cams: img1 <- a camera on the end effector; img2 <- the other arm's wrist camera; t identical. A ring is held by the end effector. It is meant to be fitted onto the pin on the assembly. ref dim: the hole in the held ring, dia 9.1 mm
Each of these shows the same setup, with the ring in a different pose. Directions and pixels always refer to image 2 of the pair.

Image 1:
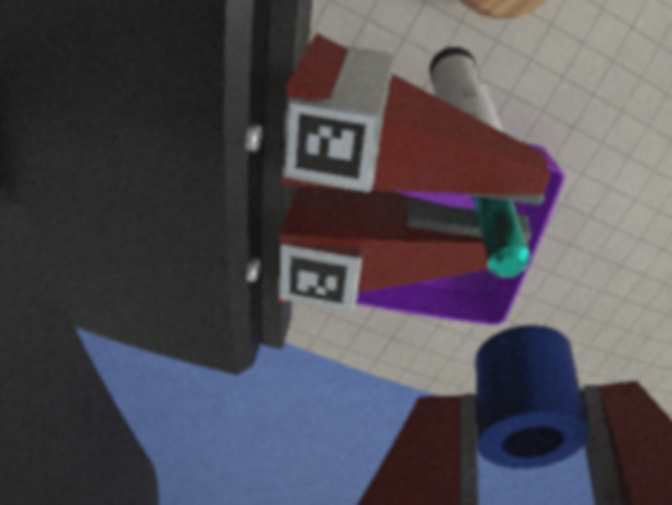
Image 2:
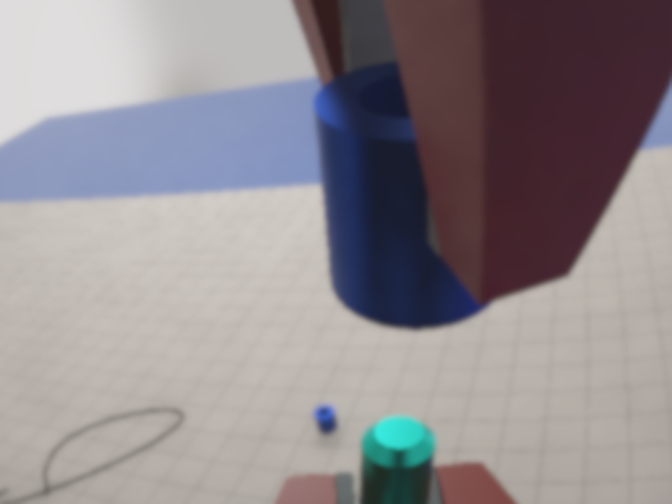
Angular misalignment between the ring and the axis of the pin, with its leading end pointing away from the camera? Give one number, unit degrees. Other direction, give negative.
8
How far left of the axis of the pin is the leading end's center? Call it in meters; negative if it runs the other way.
-0.0010
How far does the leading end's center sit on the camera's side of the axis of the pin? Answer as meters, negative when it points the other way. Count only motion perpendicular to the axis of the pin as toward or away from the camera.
0.0016

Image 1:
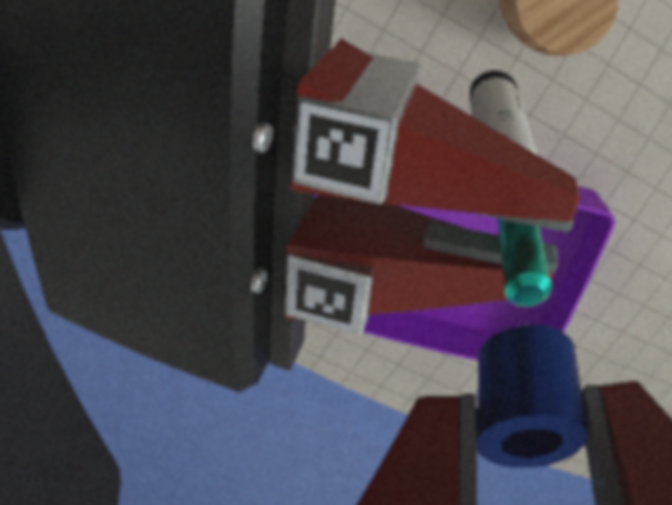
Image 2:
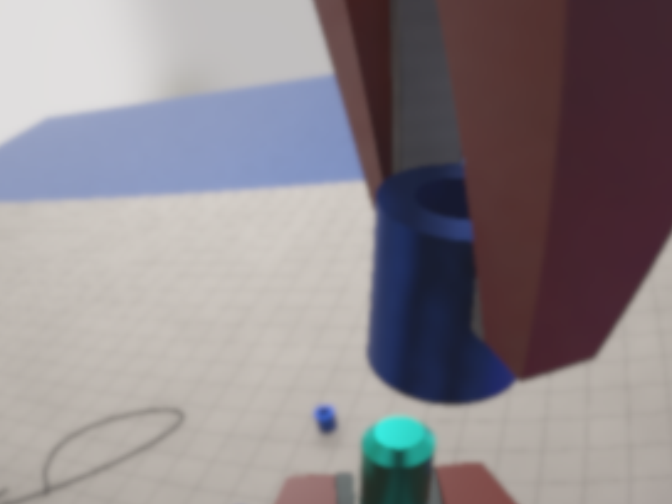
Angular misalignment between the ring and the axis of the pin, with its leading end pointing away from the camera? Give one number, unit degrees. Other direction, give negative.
1
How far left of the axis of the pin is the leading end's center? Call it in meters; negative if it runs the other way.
-0.0042

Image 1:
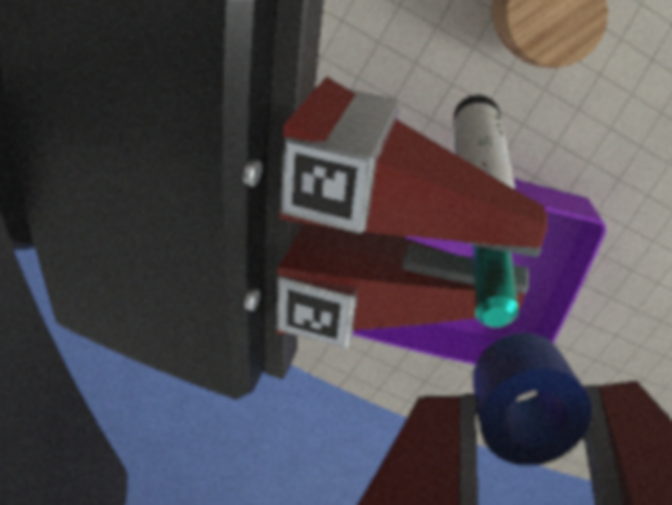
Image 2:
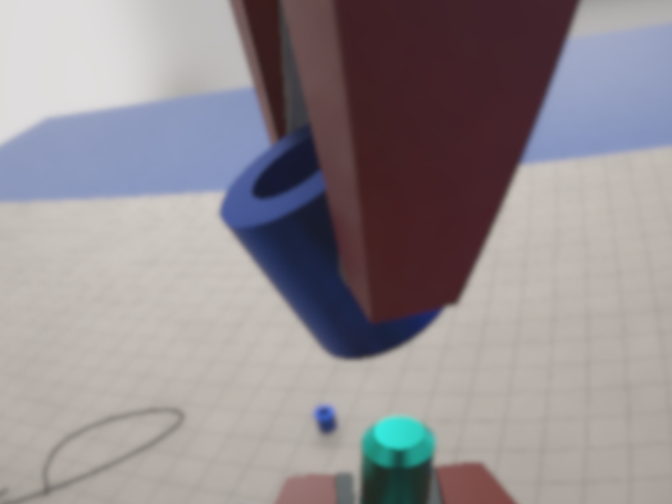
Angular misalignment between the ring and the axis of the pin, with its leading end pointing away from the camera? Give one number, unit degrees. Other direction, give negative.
9
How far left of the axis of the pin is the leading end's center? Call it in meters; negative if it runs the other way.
0.0019
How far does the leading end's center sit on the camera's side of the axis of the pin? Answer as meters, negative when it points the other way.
-0.0023
